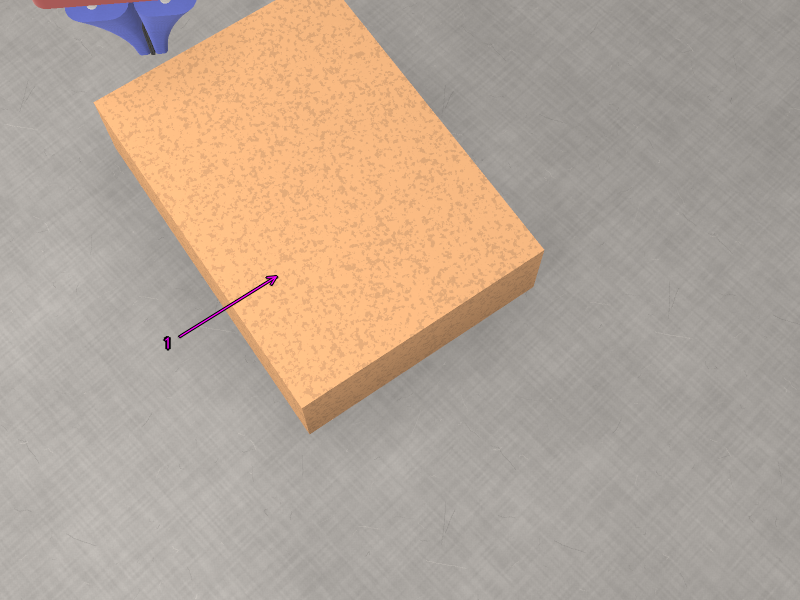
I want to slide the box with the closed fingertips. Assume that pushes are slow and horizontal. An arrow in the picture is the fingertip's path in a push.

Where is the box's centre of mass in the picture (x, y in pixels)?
(316, 195)

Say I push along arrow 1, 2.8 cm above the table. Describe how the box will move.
It slides, and turns counterclockwise by about 10° (seen from above).
